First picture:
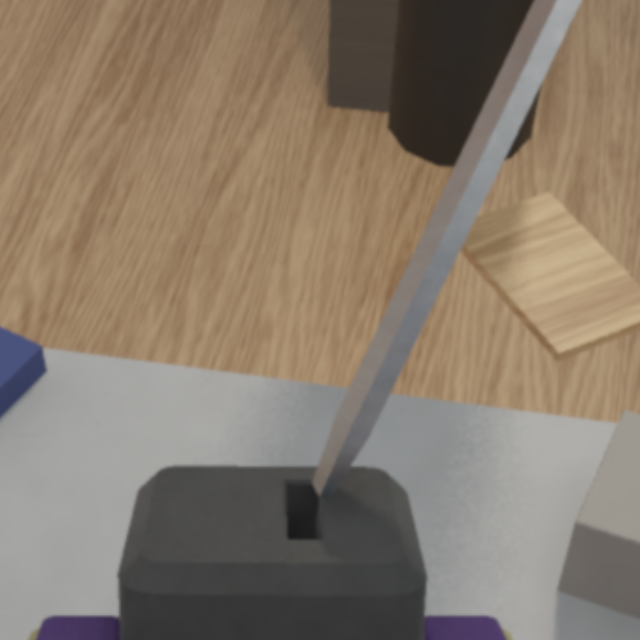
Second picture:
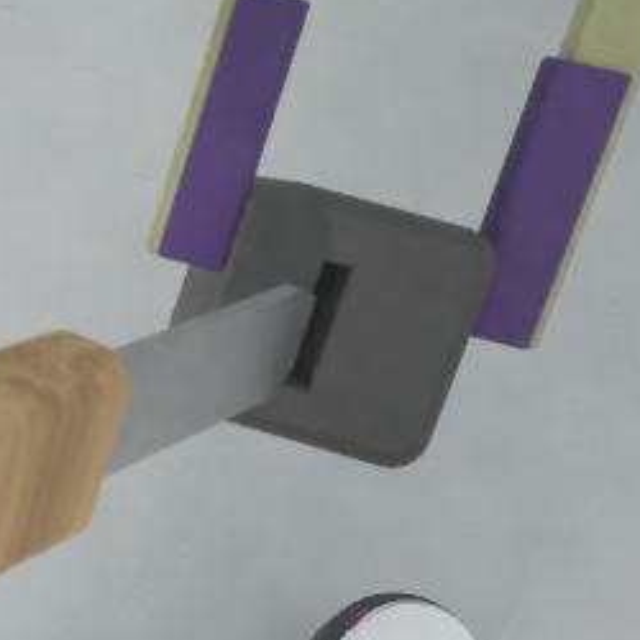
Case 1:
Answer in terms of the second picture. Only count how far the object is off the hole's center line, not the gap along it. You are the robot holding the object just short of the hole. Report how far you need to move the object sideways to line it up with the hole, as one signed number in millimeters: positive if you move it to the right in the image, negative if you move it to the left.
+2.1 mm
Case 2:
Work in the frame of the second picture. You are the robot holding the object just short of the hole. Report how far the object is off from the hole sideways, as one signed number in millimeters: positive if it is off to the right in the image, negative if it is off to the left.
-2.1 mm
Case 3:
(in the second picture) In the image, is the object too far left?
Yes
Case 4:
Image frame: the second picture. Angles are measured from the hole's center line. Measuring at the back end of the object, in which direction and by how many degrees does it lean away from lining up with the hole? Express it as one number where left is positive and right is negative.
+27°
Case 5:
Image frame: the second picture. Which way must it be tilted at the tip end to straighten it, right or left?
left
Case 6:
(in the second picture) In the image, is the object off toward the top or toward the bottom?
Bottom
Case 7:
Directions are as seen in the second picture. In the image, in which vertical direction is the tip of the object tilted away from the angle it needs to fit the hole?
Up
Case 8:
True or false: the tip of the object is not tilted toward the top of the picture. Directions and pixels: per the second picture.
False
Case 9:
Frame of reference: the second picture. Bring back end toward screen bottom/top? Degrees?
Toward screen top, 6°
